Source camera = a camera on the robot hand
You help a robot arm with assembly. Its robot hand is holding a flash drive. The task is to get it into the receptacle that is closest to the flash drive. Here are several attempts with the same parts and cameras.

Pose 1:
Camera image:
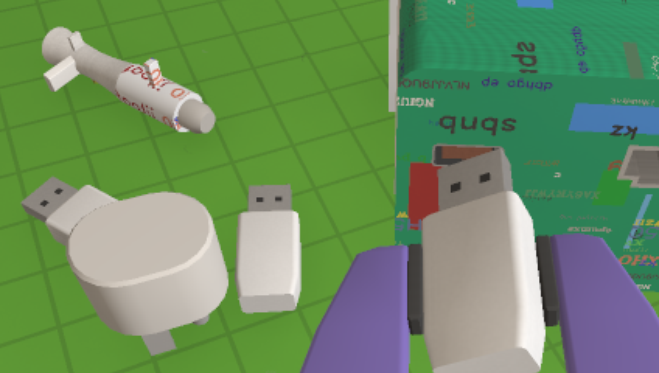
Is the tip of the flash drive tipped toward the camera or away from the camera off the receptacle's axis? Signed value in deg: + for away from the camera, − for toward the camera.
1
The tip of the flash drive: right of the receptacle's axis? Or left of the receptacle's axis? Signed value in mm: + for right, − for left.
1
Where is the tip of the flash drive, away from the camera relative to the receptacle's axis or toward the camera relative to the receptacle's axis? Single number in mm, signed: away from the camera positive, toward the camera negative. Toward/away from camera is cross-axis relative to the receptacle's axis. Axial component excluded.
-9
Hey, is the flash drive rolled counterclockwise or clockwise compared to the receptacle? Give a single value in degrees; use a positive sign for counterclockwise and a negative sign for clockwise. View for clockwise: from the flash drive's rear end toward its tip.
28
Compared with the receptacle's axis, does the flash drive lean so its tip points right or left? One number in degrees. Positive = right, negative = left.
-1
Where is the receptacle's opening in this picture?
(467, 156)

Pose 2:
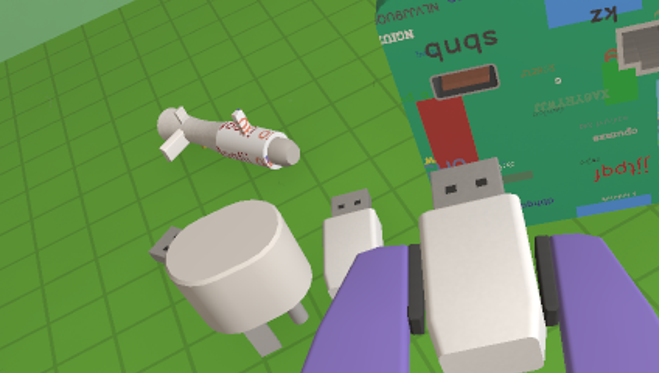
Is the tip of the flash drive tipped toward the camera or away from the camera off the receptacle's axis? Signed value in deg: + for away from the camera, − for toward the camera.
1
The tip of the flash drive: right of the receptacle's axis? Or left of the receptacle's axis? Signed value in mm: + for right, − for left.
-1
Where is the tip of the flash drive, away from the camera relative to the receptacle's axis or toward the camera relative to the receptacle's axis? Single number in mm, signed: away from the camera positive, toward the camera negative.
-2
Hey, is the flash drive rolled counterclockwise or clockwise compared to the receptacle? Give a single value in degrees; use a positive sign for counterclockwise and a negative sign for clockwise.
0
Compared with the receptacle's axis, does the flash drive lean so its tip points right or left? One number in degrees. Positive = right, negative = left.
-3
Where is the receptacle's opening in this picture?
(465, 82)

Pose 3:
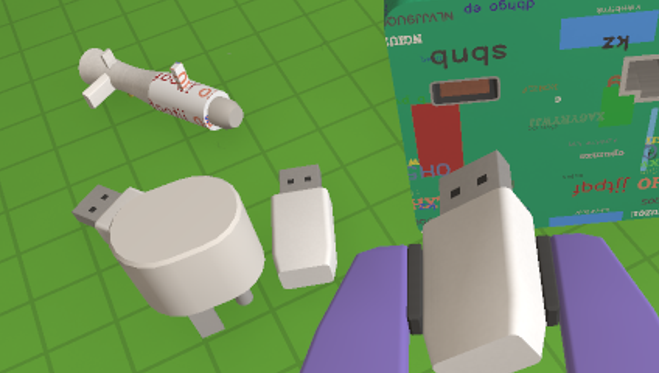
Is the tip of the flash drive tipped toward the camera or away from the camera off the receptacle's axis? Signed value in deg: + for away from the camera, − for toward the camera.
5
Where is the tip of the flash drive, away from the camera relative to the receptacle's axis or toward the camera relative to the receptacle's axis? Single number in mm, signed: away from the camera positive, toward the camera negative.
-2
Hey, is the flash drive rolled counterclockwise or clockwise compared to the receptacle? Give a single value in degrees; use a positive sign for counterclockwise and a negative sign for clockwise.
29
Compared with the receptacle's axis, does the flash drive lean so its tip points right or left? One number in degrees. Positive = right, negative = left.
2
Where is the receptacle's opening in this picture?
(465, 91)
